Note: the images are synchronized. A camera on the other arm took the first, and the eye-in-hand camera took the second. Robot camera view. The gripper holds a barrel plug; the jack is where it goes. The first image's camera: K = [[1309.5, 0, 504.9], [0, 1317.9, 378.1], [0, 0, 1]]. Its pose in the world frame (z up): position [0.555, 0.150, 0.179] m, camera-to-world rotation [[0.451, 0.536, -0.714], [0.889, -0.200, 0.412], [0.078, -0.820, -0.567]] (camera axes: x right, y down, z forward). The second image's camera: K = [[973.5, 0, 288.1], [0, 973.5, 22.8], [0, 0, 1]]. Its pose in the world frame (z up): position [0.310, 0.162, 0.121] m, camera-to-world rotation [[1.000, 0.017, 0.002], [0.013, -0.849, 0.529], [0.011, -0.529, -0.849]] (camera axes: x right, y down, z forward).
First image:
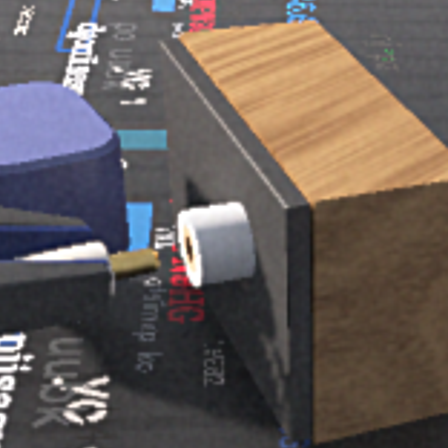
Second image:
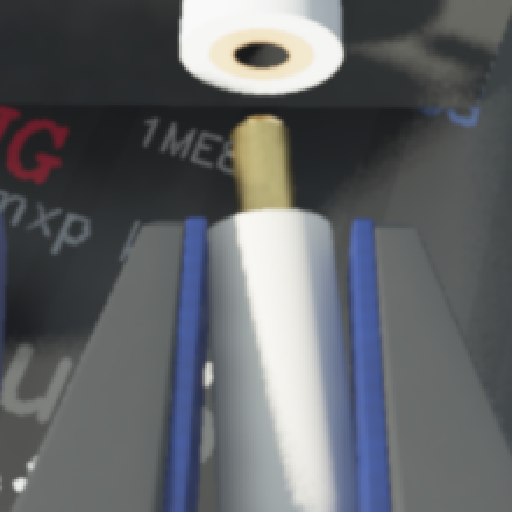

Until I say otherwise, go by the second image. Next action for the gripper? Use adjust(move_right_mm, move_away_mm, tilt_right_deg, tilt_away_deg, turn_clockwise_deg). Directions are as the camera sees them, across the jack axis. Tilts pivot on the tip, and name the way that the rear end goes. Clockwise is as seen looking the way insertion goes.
adjust(0.0, -1.1, -5, 1, 0)
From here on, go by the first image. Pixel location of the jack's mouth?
x=189, y=248
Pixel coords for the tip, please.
x=155, y=259
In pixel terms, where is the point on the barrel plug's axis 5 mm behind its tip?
x=133, y=263
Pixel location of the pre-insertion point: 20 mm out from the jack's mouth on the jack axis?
x=95, y=264
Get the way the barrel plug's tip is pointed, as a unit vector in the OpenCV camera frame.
[0.84, -0.25, 0.49]
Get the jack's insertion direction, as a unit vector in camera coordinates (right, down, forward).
[0.89, -0.20, 0.42]
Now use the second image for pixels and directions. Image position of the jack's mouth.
x=261, y=55
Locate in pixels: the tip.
x=259, y=126
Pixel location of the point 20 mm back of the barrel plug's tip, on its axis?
x=276, y=333
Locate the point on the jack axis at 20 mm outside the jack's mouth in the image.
x=257, y=248
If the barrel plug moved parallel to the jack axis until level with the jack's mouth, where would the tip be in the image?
x=261, y=60
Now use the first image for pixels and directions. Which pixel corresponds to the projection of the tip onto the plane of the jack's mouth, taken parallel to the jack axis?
x=189, y=253
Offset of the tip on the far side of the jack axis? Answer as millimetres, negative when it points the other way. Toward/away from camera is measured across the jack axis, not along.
0.6
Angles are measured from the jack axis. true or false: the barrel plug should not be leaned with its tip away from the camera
true
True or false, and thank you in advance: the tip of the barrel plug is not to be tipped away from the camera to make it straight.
True
